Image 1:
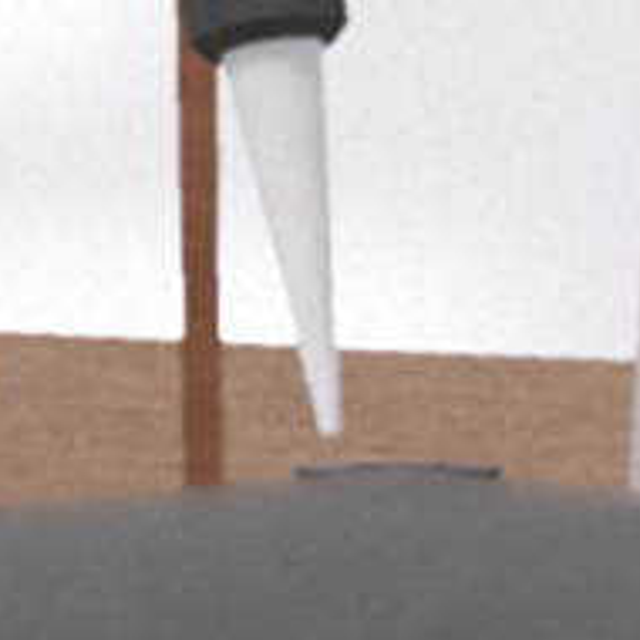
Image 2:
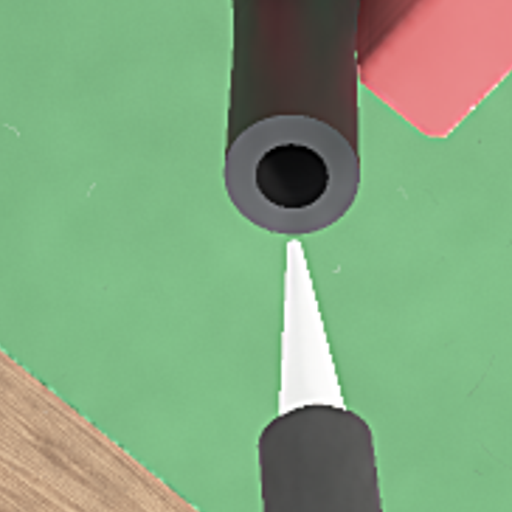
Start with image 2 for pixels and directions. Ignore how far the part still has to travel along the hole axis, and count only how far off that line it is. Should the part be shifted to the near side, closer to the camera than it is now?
Yes
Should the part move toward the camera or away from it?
toward
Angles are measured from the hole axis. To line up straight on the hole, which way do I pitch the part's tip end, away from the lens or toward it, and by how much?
Away from the lens, 8°
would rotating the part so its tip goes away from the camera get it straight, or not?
yes
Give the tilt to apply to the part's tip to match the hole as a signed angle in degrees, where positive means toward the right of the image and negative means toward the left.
+5°
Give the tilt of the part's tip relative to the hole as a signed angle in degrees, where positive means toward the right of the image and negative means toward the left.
-5°
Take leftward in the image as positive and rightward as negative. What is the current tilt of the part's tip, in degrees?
5°
